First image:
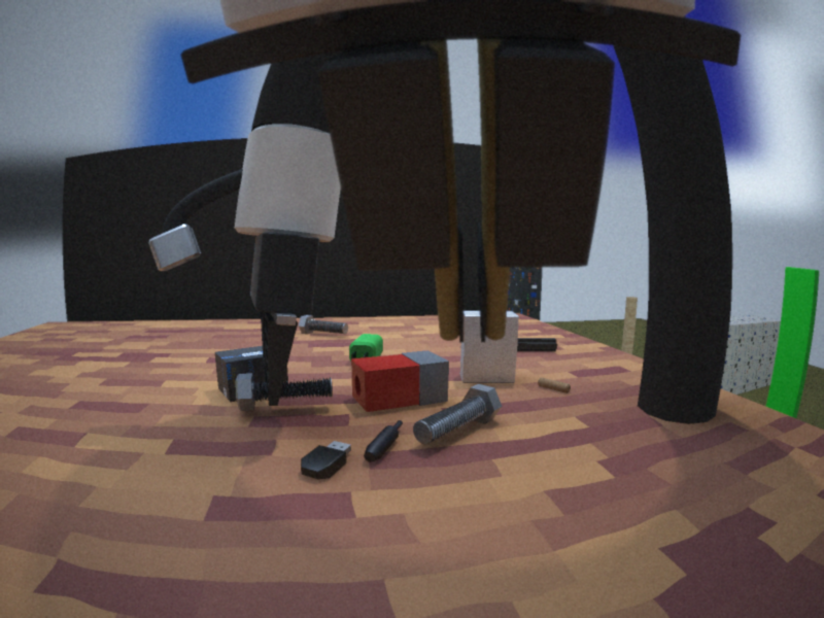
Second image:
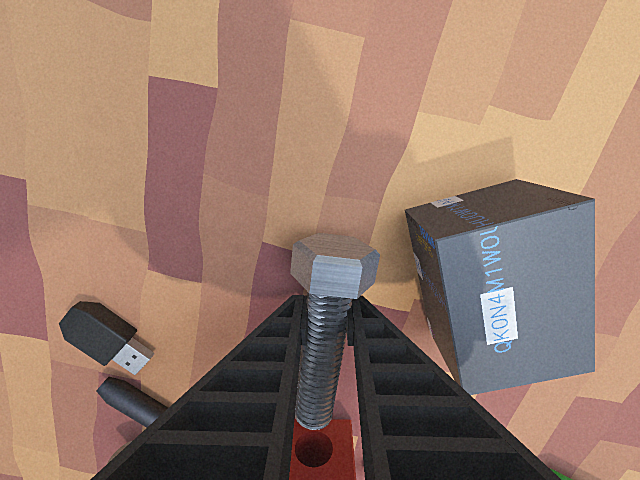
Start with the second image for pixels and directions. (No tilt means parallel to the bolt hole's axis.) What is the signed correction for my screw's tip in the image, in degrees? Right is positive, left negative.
7.0°
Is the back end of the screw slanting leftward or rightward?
It slants rightward.
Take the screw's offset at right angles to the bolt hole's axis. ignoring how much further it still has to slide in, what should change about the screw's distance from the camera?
make it farther
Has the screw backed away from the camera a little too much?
No
